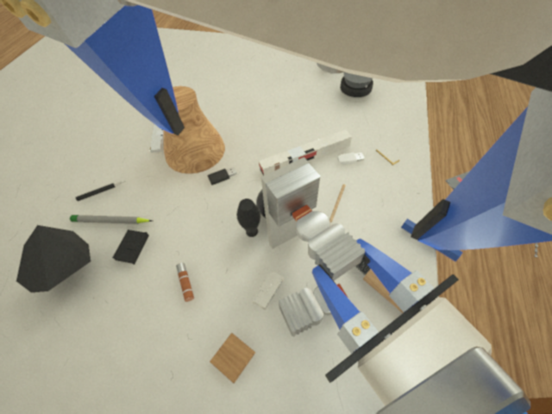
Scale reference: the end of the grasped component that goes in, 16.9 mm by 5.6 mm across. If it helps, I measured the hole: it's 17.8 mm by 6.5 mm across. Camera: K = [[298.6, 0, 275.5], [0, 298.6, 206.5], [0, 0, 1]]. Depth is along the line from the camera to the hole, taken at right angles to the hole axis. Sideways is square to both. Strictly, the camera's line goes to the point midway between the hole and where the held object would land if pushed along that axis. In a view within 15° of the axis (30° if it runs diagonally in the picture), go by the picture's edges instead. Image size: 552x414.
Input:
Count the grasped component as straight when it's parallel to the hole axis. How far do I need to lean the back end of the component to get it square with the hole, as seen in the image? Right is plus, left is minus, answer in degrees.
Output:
-2°
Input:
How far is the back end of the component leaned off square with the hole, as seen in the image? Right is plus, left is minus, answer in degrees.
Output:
2°
